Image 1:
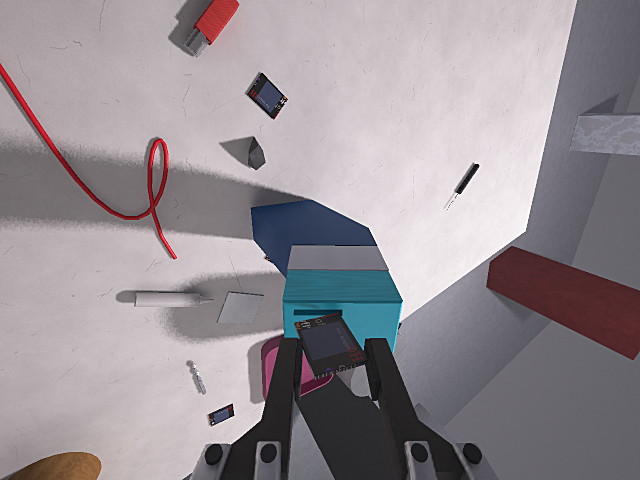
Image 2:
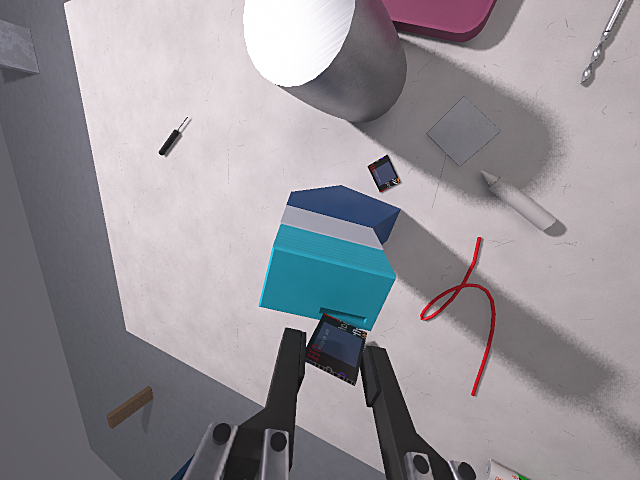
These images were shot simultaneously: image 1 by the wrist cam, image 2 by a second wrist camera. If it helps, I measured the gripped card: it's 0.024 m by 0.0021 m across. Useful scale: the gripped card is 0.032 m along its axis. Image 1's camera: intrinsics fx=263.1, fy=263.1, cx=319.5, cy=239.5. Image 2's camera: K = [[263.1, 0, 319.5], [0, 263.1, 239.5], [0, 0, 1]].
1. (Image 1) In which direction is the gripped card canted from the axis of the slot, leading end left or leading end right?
Left
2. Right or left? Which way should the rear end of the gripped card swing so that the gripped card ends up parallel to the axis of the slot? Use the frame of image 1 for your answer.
Left
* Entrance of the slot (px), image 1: (317,312)
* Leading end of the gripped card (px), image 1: (317,318)
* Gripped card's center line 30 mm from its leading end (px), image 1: (340,365)
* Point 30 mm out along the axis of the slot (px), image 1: (318,359)
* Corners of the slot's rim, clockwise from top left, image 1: (293,309), (342,309), (342,315), (293,315)
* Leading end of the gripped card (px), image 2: (344,323)
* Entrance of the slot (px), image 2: (343,315)
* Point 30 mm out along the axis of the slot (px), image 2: (349,362)
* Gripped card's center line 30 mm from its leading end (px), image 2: (328,367)
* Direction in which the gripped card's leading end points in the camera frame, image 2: [0.30, -0.31, 0.90]
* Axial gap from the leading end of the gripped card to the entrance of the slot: 5.6 mm
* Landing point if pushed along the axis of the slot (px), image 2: (343,316)
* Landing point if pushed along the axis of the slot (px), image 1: (317,311)
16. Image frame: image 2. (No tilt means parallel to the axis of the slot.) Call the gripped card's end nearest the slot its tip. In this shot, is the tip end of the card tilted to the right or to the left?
It's tilted to the right.
